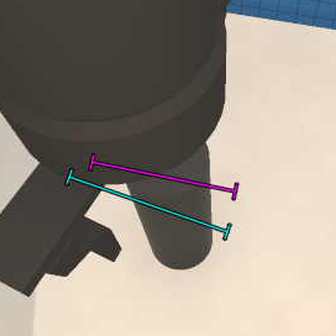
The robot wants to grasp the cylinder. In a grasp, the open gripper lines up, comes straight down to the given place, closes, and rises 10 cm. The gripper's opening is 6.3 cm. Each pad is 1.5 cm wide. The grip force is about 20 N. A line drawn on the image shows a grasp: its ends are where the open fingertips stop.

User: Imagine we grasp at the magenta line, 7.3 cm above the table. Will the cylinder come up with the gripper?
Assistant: Yes.
